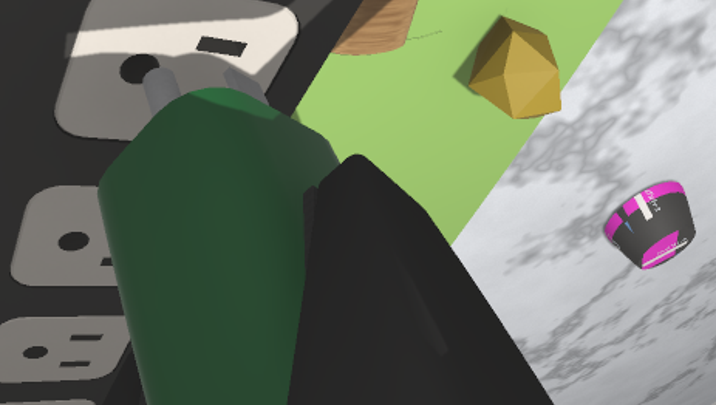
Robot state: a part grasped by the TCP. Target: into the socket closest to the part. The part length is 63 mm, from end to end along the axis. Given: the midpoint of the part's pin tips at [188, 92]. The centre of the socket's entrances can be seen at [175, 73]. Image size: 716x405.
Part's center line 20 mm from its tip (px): [223, 189]
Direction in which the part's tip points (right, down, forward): [-0.30, -0.79, 0.53]
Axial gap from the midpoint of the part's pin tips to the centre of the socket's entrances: 4 mm
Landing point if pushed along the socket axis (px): [182, 74]

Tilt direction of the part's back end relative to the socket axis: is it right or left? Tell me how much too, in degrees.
1° right

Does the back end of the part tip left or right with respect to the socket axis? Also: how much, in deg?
1° right

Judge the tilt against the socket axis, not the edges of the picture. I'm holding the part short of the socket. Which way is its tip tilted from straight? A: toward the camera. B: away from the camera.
B

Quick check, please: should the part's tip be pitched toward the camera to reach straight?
Yes

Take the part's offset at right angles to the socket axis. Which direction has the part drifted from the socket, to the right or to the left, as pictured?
It has drifted to the right.

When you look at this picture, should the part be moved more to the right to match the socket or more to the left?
left

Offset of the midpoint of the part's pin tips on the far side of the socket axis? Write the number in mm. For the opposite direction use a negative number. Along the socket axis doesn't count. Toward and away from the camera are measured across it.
1

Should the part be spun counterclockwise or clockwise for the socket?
Counterclockwise
